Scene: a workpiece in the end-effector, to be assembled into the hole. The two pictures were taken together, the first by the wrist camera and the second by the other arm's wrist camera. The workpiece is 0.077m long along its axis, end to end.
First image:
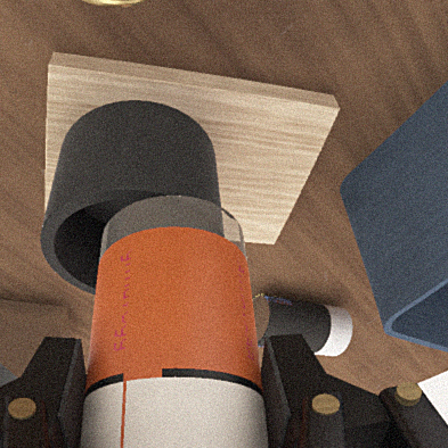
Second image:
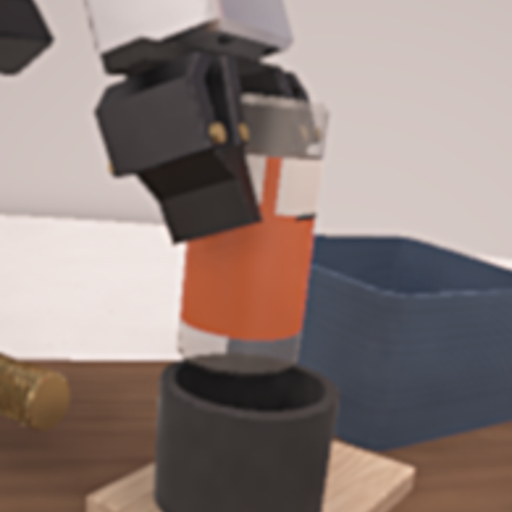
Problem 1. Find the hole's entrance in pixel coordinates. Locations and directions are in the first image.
(132, 253)
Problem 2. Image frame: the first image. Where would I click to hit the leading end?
(173, 238)
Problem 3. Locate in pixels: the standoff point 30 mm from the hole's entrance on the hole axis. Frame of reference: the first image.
(127, 350)
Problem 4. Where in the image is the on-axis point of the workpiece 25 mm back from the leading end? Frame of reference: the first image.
(173, 322)
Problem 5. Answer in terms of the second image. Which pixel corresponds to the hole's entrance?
(250, 382)
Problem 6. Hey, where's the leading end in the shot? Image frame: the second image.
(236, 357)
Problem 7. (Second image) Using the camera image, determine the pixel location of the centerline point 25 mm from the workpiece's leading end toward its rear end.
(244, 276)
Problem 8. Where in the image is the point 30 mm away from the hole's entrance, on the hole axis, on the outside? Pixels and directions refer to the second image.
(261, 279)
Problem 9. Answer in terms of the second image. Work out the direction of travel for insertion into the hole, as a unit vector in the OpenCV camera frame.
[-0.13, 0.94, 0.32]
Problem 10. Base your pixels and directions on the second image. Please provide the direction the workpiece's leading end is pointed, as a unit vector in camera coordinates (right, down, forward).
[-0.13, 0.94, 0.33]
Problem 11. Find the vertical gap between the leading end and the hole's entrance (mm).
2
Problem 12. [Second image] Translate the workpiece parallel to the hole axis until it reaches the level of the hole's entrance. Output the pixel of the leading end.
(235, 364)
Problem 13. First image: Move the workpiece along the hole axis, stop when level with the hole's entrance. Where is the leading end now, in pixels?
(173, 232)
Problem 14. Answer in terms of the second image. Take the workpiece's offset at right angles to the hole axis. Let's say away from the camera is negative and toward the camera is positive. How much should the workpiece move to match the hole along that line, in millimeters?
+14 mm
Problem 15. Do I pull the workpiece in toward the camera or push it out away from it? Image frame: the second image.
Pull it in toward the camera, 14 mm.
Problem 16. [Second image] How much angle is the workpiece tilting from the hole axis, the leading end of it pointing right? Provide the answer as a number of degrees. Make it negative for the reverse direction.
+0.1
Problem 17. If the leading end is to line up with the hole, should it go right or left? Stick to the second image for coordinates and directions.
right
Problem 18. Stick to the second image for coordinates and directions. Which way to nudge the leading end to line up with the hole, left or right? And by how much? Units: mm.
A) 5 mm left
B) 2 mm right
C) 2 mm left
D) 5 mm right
D
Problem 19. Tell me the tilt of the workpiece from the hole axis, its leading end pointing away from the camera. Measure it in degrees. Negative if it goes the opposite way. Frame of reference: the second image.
+0.3
